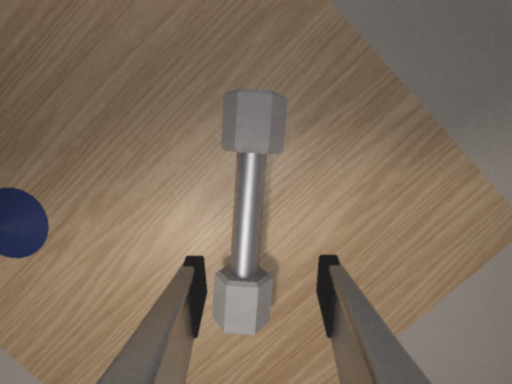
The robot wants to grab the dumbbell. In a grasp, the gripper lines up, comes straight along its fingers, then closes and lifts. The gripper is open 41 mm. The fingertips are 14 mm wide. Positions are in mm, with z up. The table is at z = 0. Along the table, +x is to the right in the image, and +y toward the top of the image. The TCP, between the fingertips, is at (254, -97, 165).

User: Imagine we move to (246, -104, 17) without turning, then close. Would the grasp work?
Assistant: Yes.

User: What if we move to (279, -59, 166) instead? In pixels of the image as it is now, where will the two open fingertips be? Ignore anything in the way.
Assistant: (274, 171) and (393, 170)

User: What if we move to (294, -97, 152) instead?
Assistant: (308, 261) and (409, 261)

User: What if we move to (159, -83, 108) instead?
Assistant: (47, 206) and (122, 205)

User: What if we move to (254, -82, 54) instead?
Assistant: (231, 190) and (290, 189)
